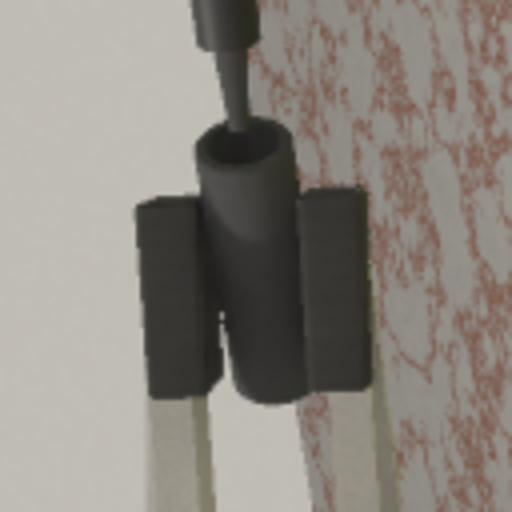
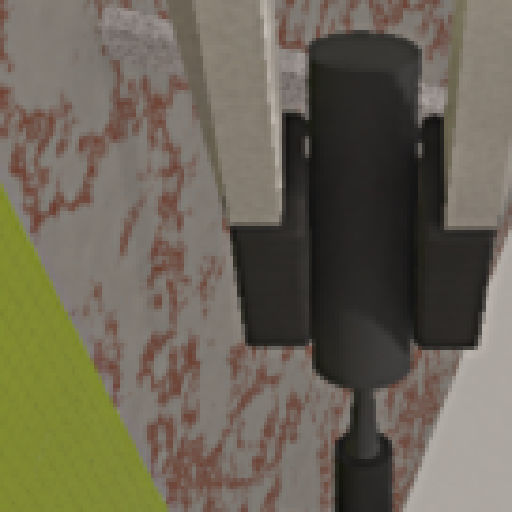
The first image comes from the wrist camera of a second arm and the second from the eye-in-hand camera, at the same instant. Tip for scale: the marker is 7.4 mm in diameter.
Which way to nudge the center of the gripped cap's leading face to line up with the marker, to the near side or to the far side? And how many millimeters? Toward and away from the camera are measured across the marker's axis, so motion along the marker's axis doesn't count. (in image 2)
near side, 0.2 mm

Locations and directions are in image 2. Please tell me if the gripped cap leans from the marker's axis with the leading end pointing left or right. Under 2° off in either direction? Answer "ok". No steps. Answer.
ok

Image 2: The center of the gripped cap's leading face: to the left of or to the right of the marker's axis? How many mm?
left, 0.2 mm

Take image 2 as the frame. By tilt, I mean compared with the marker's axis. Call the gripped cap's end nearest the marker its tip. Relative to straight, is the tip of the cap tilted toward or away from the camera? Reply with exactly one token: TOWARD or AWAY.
TOWARD

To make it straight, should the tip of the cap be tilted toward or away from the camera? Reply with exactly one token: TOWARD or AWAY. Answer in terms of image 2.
AWAY
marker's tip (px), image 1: [239, 128]
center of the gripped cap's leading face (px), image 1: [243, 142]
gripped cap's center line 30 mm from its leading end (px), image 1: [275, 355]
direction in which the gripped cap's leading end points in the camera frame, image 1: [-0.11, -0.75, -0.65]
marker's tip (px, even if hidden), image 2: [363, 380]
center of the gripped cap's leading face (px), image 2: [362, 366]
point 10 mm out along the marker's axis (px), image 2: [364, 304]
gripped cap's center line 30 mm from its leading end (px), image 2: [363, 83]
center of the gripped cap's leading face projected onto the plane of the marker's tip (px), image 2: [362, 379]
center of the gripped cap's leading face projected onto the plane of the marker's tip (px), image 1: [241, 127]

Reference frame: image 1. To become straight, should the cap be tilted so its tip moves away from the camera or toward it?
It should be tilted so its tip moves away from the camera.
